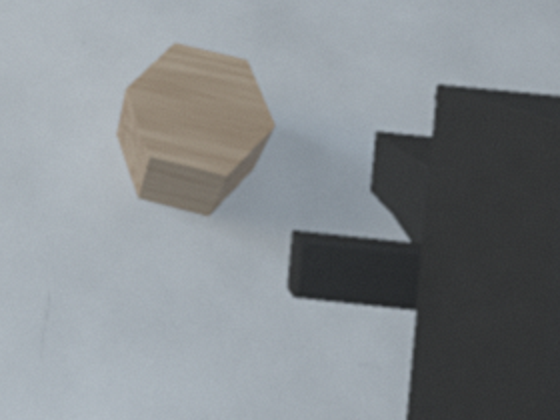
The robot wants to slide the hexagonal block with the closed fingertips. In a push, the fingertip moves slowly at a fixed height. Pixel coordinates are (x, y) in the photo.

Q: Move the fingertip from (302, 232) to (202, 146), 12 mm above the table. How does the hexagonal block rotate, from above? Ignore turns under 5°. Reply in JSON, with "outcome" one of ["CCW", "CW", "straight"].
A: {"outcome": "straight"}
